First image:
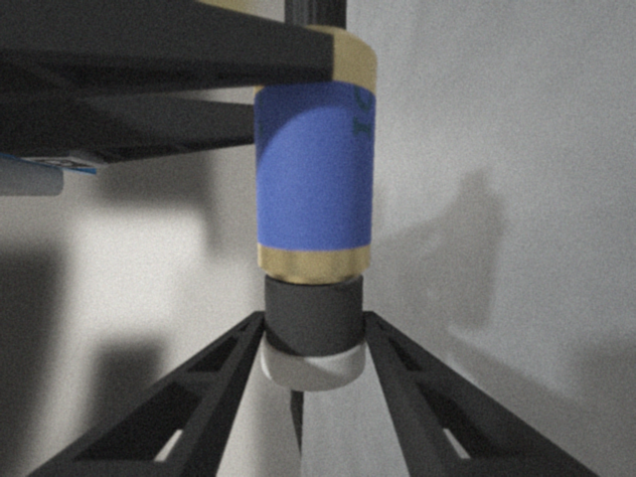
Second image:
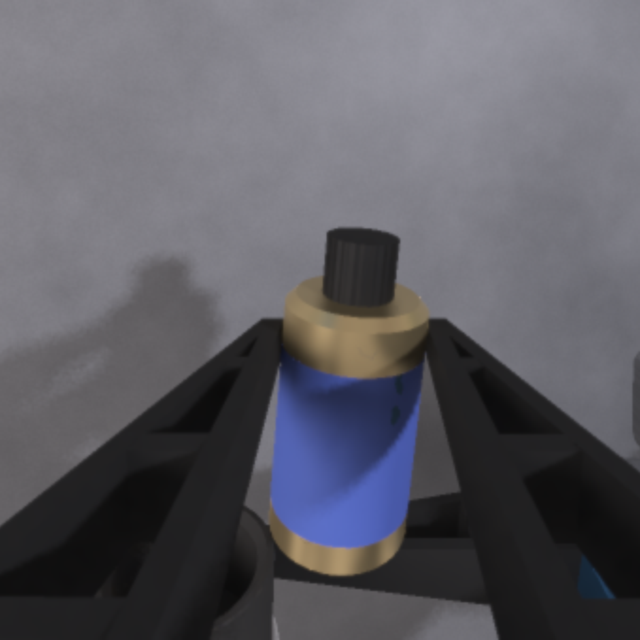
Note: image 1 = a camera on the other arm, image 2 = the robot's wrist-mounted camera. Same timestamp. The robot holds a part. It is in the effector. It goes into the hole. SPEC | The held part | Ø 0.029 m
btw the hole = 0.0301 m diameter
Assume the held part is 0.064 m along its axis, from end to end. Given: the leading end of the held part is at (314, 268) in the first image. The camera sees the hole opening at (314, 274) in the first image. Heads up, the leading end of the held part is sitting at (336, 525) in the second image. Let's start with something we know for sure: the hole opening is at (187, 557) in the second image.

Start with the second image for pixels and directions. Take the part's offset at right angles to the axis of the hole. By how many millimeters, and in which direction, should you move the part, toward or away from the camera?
4.8 mm away from the camera
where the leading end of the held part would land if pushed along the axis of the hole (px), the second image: (334, 562)
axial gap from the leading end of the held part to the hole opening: 0.0091 m
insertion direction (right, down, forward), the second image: [-0.04, 0.99, 0.14]
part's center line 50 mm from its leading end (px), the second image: (357, 302)
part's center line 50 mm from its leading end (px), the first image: (315, 65)
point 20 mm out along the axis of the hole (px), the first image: (314, 222)
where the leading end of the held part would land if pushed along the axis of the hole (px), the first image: (314, 302)
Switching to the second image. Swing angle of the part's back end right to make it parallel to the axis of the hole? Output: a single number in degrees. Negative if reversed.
-2.7
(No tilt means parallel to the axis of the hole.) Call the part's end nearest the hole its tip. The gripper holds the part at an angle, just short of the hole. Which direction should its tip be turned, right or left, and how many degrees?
Right, 2.7 degrees
